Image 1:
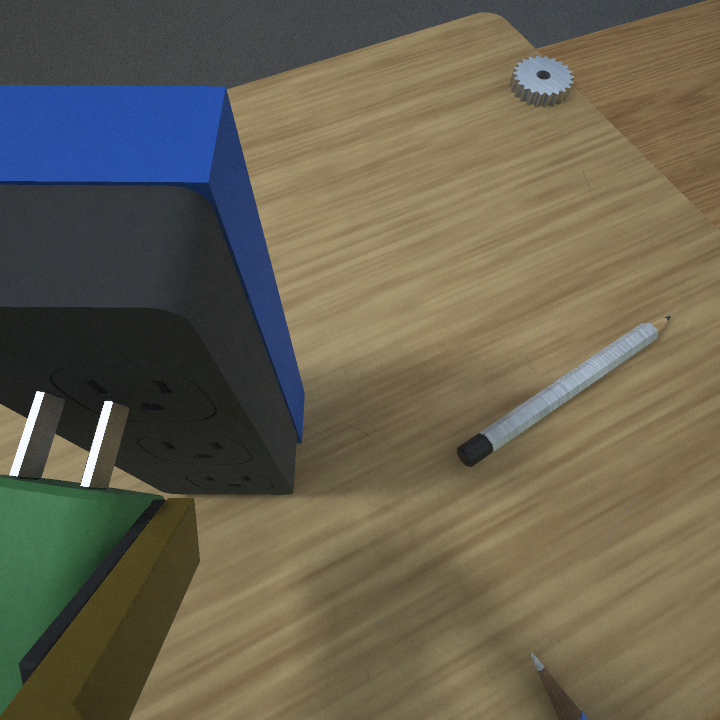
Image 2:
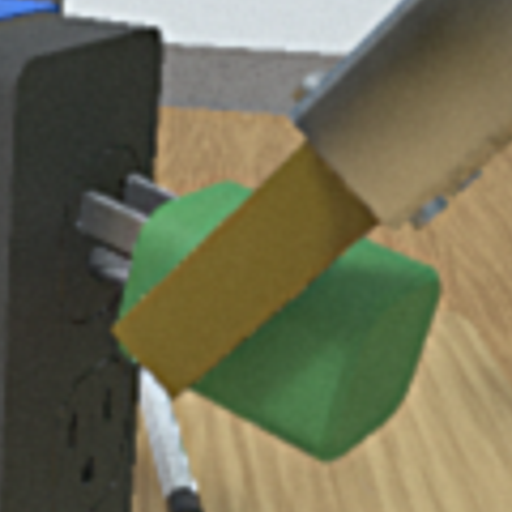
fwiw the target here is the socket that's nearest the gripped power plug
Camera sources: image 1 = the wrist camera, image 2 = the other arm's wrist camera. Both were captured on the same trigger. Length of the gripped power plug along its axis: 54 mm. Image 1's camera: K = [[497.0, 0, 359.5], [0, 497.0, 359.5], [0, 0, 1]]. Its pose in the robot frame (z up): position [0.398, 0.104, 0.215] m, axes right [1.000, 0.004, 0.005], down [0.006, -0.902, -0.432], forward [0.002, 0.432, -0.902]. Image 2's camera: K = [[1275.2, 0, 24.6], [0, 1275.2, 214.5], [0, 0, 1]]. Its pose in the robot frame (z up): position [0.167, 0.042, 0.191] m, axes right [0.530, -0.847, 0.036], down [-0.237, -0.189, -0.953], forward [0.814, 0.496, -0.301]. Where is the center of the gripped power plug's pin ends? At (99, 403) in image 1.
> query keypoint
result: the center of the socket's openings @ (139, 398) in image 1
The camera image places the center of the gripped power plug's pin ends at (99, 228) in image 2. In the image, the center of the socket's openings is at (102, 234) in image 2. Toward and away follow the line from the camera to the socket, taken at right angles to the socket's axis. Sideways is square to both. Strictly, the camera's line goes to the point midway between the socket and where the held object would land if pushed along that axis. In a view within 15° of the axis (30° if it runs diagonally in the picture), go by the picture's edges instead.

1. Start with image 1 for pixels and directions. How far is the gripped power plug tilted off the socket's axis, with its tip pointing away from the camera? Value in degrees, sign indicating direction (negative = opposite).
-12
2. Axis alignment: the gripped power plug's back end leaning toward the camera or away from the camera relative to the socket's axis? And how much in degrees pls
Away, 12°
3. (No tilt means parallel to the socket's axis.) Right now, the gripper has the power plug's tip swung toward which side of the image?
Right
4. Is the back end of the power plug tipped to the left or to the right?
left
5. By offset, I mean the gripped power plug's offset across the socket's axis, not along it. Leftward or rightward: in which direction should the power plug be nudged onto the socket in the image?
Rightward
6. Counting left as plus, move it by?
-6.7 mm
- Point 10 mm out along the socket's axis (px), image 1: (129, 446)
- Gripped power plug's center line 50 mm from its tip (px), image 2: (365, 357)
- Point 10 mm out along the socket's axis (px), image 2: (154, 246)
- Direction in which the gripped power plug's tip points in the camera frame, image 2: [-0.75, -0.37, 0.54]
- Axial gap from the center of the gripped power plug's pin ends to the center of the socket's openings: 2.4 mm
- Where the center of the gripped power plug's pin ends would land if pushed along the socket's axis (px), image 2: (86, 225)
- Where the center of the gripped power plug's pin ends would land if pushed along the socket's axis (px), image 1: (102, 391)
